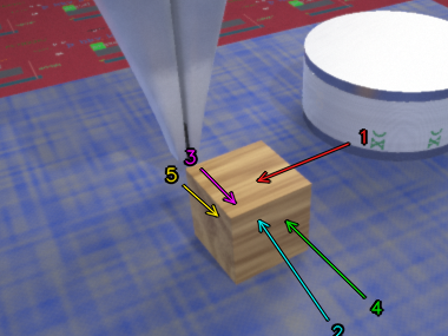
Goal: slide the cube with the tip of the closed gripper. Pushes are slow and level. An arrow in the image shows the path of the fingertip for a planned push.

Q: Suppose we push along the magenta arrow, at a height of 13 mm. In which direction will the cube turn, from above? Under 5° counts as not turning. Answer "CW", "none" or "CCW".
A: none
